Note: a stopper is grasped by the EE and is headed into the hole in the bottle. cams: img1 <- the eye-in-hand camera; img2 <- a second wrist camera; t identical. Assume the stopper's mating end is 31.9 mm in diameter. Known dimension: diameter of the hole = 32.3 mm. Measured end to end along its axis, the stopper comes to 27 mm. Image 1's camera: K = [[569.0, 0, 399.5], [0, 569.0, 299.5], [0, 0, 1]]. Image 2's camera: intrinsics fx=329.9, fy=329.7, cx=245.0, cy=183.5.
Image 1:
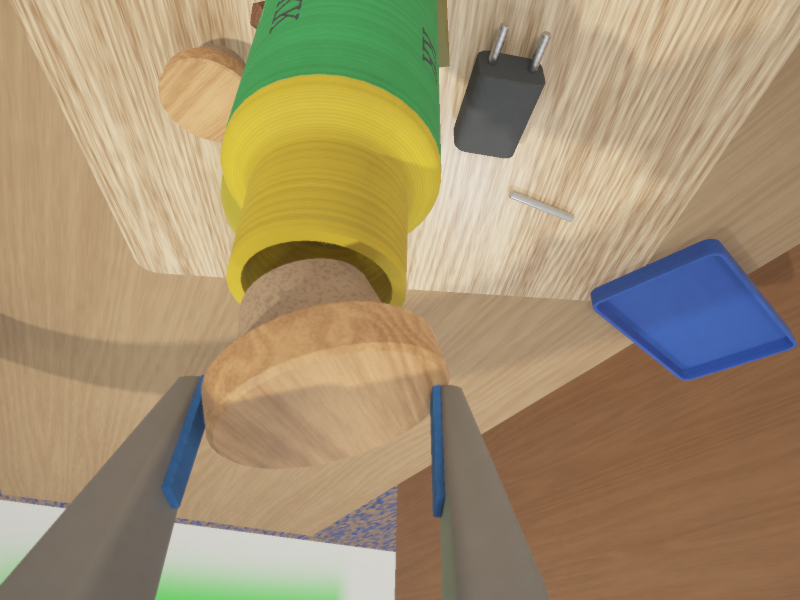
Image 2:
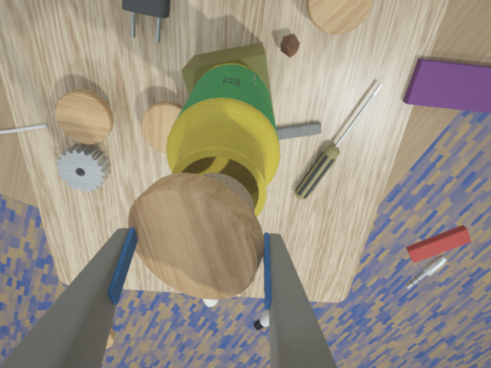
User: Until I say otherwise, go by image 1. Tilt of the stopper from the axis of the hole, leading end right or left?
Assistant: left
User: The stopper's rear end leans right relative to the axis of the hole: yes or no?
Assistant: yes
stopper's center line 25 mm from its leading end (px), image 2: (190,246)
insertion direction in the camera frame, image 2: [0.01, -0.50, 0.86]
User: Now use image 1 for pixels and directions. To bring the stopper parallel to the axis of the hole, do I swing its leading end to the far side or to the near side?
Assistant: near side
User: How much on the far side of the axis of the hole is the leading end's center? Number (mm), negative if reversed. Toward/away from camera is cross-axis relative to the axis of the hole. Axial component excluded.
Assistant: -1
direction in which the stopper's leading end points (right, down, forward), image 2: [0.32, -0.48, 0.82]
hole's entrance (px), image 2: (217,194)
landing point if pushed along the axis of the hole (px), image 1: (308,285)
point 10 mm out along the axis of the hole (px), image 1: (312,329)
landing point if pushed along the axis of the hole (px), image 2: (221,198)
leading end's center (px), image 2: (220,204)
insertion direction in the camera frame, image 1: [0.02, -0.82, 0.57]
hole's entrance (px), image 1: (317,290)
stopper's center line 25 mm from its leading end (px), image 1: (333,408)
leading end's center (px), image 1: (306,302)
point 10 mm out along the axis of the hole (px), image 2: (215,209)
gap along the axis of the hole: 4 mm
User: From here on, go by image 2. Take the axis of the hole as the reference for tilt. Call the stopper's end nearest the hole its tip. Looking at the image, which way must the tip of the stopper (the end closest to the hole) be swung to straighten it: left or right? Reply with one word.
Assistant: left
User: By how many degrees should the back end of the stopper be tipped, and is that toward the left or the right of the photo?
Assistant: 18°, toward the right.
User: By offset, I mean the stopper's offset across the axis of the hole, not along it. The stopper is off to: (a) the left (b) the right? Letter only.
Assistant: b
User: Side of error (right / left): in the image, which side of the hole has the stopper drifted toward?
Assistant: Right
